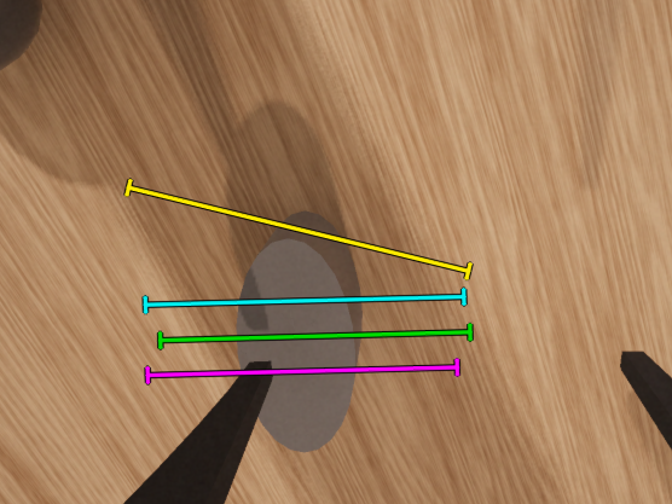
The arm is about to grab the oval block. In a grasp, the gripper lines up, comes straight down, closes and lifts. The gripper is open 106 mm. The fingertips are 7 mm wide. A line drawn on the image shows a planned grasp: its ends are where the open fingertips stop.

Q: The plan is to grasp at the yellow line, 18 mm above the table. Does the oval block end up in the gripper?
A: No
